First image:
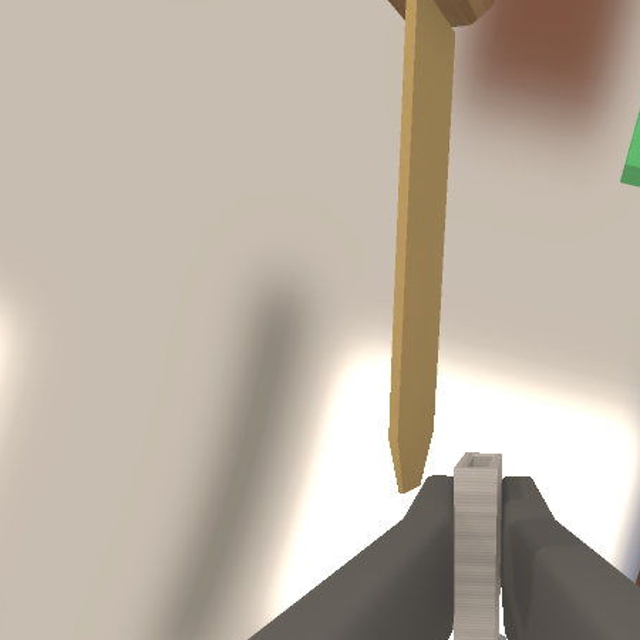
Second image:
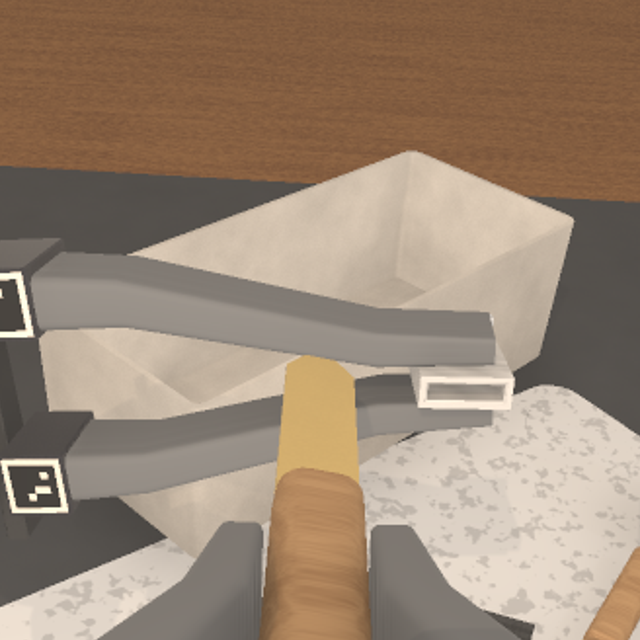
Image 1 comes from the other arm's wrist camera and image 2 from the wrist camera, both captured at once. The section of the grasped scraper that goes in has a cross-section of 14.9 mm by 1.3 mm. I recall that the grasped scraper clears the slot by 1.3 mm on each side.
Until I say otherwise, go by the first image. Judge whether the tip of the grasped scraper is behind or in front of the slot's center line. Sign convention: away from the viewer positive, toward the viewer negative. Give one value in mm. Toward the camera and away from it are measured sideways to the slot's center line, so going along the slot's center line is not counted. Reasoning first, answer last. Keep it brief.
The first image: tip at [410, 489], slot at [480, 459]
The second image: tip at [320, 359], slot at [466, 393]
Let g be the gap along the axis, d the offset away from the first image's camera, and s the offset to the right in the first image
s ≈ -11.4 mm
In the first image it looks -4.4 mm out along the axis: 0.99 g + 0.14 d + 0.01 s = -4.4
In the second image it looks -27.5 mm across the axis (right is positive): 0.95 d - 0.3 s = -27.5
Solving: g = 0.3 mm, d = -32.5 mm
So: -32.5
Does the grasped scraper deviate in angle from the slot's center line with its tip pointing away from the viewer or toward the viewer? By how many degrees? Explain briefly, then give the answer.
Tip at [410, 489]
50 mm back along its center line: [428, 109]
If it were straight, that would be at [408, 110]
The difference has a component of 2.5 px toward the viewer
At about 2.66 px/mm, that's 2.5 / 2.66 = 0.9 mm
Its tail end leans asin(0.9 / 50) = 1° that way, so its tip points away from the viewer
So: Away, 1°
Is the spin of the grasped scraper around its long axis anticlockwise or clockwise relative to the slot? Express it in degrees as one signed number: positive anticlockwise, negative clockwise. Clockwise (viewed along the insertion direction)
-11
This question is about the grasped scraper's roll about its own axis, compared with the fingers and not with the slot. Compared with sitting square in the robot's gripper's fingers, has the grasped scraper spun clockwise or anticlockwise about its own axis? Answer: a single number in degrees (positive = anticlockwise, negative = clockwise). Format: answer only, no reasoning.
-11
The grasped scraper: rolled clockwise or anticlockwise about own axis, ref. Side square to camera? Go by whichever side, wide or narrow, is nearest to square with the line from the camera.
Clockwise
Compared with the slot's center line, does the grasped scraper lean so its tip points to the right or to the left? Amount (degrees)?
Left, 3°
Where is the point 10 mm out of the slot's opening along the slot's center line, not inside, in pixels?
[481, 406]
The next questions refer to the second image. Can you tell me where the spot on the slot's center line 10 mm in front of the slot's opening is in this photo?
[472, 410]
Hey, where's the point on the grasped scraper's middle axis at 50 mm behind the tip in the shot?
[318, 466]
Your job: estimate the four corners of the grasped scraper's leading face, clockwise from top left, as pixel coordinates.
[305, 354], [335, 360], [335, 363], [304, 357]
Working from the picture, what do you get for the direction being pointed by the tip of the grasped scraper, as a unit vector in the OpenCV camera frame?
[0.03, -0.54, 0.84]
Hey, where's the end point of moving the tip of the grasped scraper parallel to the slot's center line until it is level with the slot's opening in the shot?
[320, 358]
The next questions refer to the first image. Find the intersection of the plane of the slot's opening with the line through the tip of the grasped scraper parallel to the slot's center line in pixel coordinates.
[410, 490]
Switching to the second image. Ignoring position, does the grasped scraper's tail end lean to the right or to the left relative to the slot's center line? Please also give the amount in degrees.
Left, 1°
